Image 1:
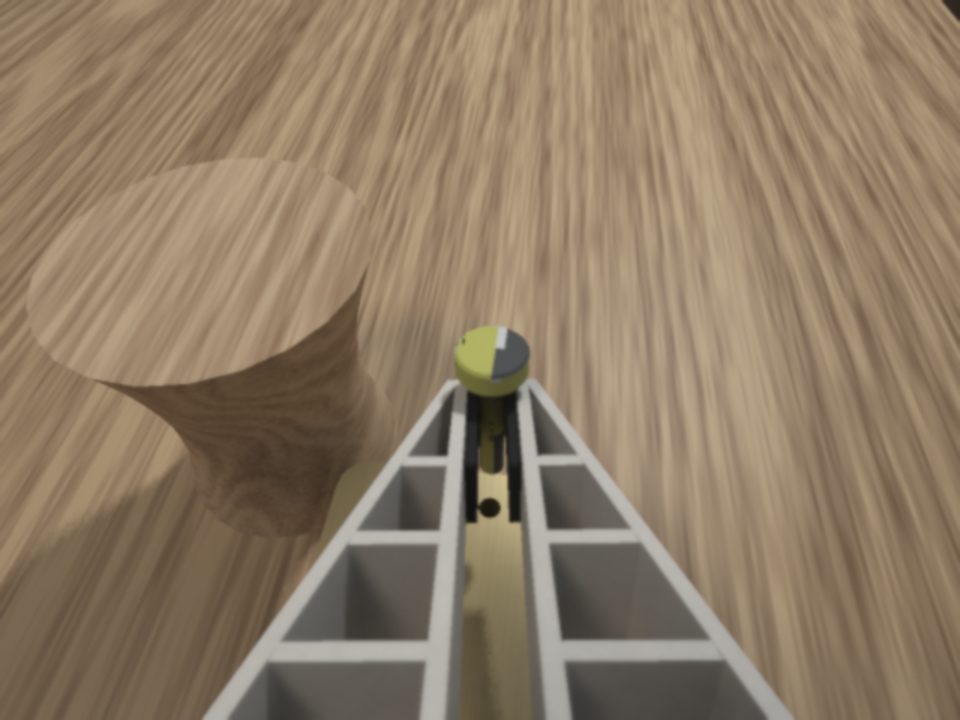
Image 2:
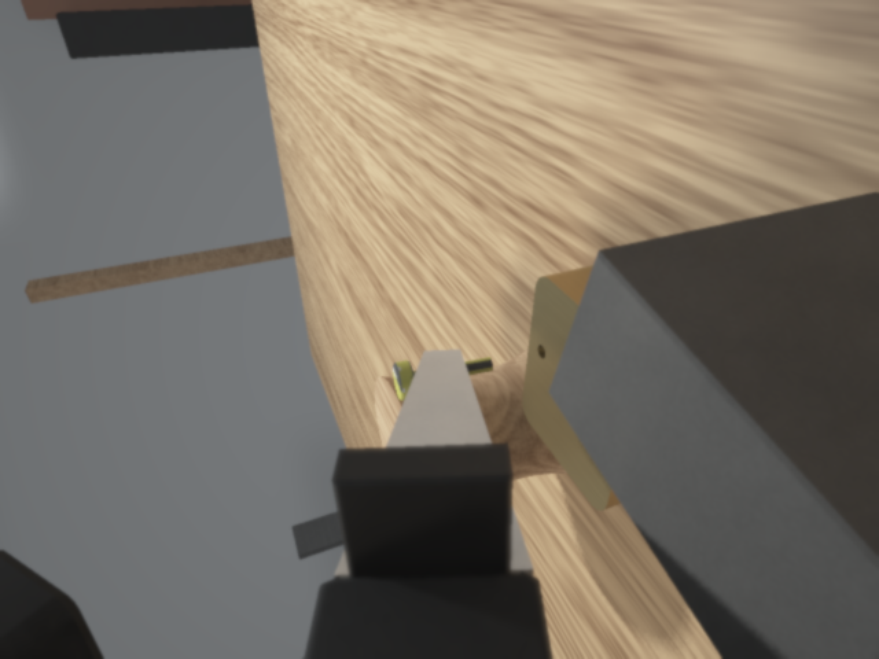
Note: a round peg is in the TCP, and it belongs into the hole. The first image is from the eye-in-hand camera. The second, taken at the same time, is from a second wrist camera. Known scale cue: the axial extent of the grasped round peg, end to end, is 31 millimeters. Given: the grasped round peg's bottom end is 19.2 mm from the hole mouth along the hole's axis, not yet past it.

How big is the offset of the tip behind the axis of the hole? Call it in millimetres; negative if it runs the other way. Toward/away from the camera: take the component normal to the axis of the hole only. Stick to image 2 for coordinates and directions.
-0.4
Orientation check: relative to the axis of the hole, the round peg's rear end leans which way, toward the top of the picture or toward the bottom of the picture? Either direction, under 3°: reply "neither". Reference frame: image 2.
Up
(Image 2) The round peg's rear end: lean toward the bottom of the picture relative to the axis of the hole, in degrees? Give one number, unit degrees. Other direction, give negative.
-4.0
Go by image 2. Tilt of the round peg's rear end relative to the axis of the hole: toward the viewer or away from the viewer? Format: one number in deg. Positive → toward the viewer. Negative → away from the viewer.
-4.8
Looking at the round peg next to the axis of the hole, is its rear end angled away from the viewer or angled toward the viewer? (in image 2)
Away
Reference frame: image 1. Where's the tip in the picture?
(491, 464)
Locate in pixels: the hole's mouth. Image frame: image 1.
(489, 507)
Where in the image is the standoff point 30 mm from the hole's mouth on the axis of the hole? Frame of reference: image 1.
(488, 434)
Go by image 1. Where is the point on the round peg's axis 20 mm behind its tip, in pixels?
(492, 396)
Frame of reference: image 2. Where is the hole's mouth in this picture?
(541, 351)
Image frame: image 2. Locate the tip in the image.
(490, 364)
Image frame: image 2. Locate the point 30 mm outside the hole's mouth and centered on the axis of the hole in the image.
(460, 373)
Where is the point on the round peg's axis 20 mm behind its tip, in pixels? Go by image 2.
(431, 375)
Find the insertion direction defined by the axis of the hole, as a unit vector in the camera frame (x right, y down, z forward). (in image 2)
[0.92, -0.22, 0.31]
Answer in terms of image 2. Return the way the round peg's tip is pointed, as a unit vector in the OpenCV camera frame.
[0.96, -0.16, 0.22]
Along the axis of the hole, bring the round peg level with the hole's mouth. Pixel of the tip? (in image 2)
(541, 350)
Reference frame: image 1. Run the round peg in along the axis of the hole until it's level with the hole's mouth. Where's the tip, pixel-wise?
(492, 508)
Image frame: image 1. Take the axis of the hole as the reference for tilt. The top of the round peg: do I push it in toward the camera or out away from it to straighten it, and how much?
In toward the camera, 6.2 degrees
